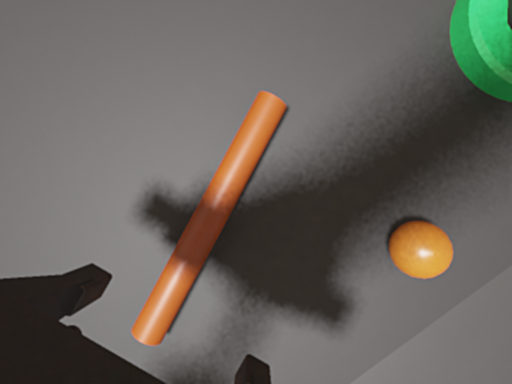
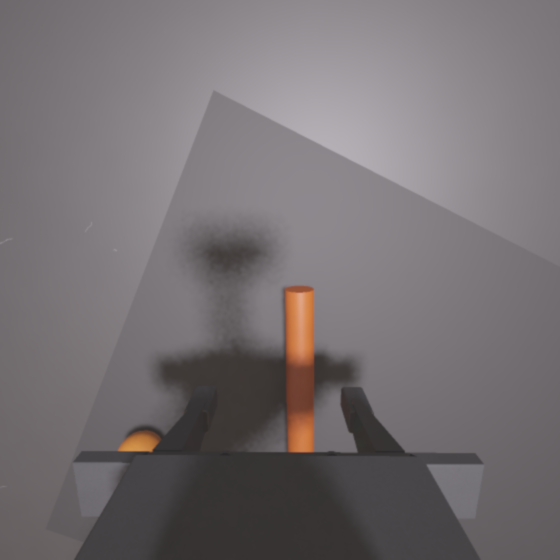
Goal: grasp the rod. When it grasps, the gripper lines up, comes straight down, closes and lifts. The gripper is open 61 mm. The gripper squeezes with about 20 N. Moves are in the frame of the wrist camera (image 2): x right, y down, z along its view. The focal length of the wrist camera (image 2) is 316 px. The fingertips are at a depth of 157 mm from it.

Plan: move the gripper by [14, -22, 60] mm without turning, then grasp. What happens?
It's held firmly, and lifts cleanly.

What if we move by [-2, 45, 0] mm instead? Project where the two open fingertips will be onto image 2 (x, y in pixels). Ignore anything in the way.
[212, 486] and [335, 486]

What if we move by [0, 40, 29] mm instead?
[227, 445] and [331, 445]

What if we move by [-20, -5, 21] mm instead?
[188, 373] and [297, 373]

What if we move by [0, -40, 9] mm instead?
[220, 312] and [337, 313]

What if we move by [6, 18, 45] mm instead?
[240, 398] and [336, 399]

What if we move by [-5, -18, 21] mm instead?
[216, 349] and [324, 350]

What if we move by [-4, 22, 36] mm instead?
[222, 410] and [321, 410]

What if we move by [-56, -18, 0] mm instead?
[104, 360] and [227, 360]
